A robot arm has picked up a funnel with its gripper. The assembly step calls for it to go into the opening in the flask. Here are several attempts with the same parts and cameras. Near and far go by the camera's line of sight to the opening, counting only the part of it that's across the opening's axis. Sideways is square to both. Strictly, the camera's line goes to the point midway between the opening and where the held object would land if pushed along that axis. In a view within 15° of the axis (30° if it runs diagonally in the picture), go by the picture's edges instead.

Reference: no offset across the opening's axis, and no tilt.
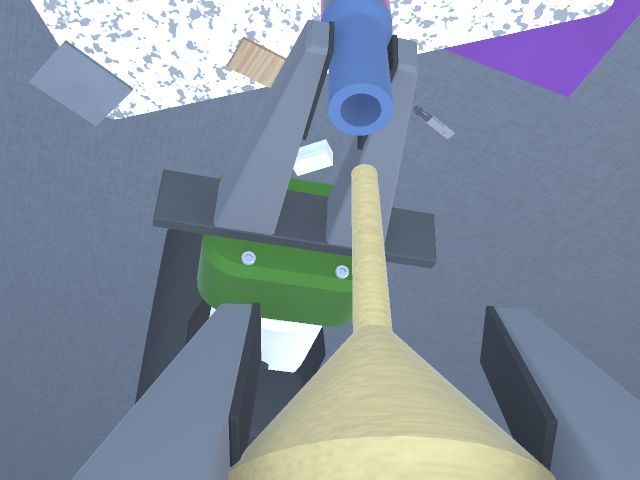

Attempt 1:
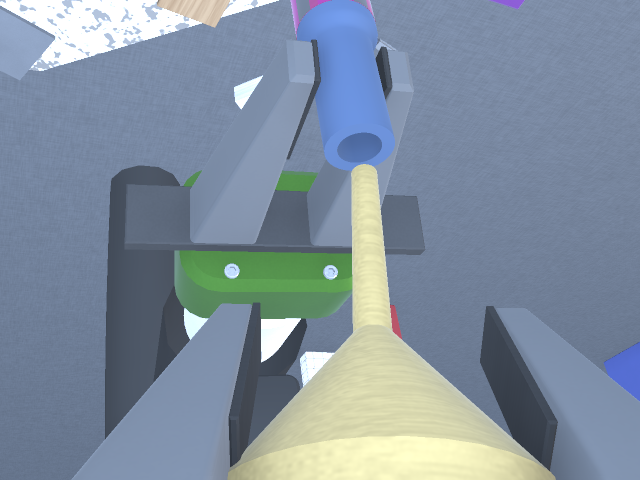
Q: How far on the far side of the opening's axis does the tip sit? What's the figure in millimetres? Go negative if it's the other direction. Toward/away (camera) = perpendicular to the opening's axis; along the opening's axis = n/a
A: 3.7

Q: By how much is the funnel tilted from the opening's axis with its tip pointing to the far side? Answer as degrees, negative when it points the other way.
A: 10
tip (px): (364, 173)
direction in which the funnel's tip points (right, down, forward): [0.01, -0.75, 0.66]

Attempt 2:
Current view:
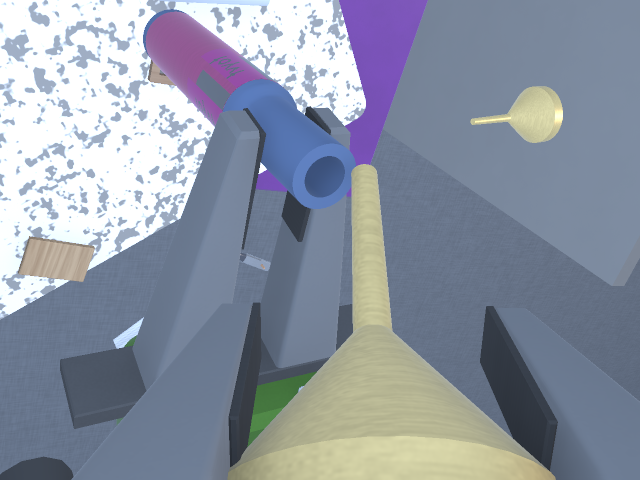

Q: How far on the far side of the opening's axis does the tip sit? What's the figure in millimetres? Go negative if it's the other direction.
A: 5.5

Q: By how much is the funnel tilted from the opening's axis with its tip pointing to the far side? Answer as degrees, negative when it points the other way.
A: 8
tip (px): (364, 173)
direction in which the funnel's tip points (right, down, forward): [0.01, -0.75, 0.66]

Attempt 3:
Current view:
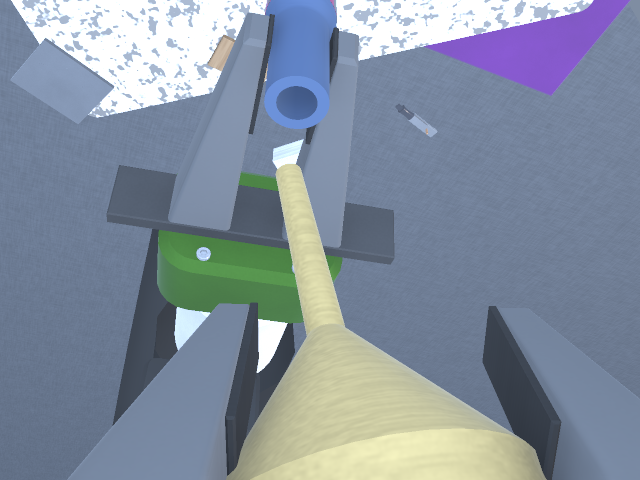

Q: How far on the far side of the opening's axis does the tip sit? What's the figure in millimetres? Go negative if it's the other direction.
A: 1.1

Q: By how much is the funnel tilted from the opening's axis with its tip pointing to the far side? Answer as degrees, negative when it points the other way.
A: 0
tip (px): (288, 173)
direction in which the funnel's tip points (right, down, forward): [-0.19, -0.75, 0.64]

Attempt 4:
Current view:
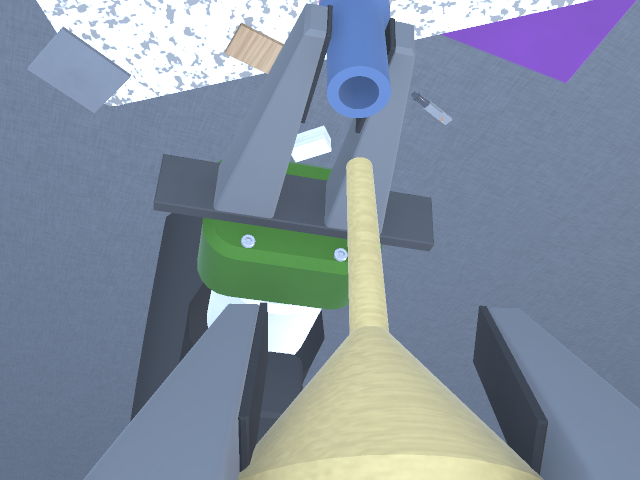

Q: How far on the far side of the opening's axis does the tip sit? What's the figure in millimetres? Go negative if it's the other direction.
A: -1.3

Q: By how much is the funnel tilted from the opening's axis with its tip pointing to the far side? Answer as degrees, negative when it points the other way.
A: -2
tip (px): (359, 166)
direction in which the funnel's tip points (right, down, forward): [-0.01, -0.78, 0.62]
